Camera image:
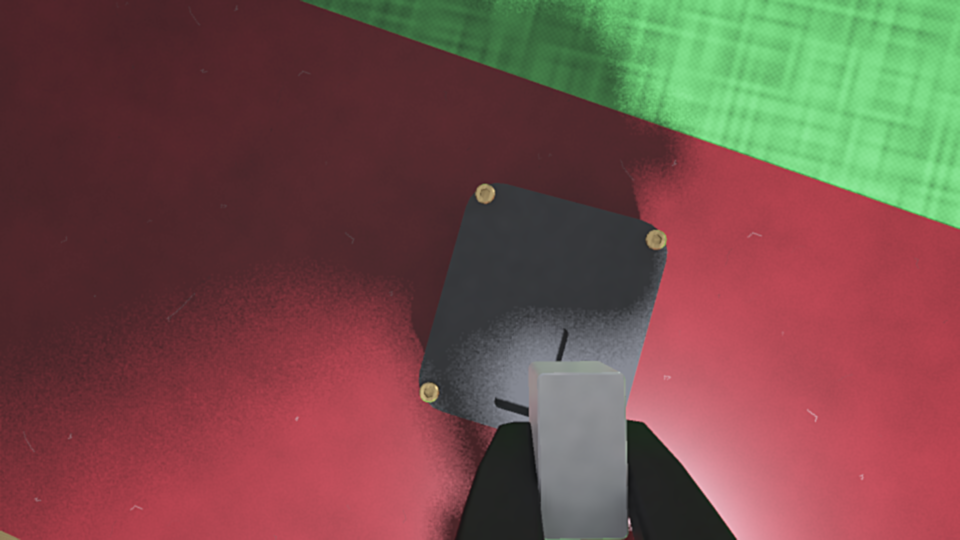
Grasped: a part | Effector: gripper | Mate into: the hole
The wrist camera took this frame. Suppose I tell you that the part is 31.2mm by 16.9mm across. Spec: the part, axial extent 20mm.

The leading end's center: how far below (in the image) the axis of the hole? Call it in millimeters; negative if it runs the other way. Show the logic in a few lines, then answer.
Leading end at (567, 431), hole at (531, 368)
Gap along the axis ≈ 73.6 mm
Pushed straight in, it lands at (553, 381)
Its miss has a component of 13.2 px down in the image
Scale that way ≈ 2.91 px/mm
Offset = 13.2 / 2.91 = 4.5 mm
Answer: 4.5
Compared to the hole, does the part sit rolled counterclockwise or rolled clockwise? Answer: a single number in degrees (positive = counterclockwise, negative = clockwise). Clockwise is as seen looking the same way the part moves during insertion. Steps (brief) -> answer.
Across its leading end, its midline runs from (529, 432) to (604, 431)
Matched to the hole, that would run from (530, 421) to (603, 442)
So it's rolled about 16° counterclockwise
Answer: 16
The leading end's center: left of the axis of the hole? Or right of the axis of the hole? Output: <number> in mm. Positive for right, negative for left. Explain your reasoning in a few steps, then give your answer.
Leading end at (567, 431), hole at (531, 368)
Gap along the axis ≈ 73.6 mm
Pushed straight in, it lands at (553, 381)
Its miss has a component of 22.1 px right
Scale that way ≈ 2.9 px/mm
Offset = 22.1 / 2.9 = 7.6 mm
Answer: 7.6
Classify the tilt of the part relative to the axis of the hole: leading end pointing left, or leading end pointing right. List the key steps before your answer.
Leading end at (567, 431)
20 mm back along its center line: (582, 455)
If it were straight, that would be at (573, 456)
The difference has a component of 8.9 px right
At about 5.32 px/mm, that's 8.9 / 5.32 = 1.7 mm
Its rear end leans asin(1.7 / 20) = 5° that way, so its leading end points left
Answer: Left
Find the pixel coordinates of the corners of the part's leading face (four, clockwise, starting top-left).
(528, 361), (603, 360), (606, 502), (530, 503)
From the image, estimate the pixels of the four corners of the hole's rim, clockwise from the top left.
(518, 314), (570, 329), (544, 421), (492, 406)
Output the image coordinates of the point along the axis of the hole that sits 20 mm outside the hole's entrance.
(531, 376)
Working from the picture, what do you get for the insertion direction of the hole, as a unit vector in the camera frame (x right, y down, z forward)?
[0.08, 0.04, 1.00]
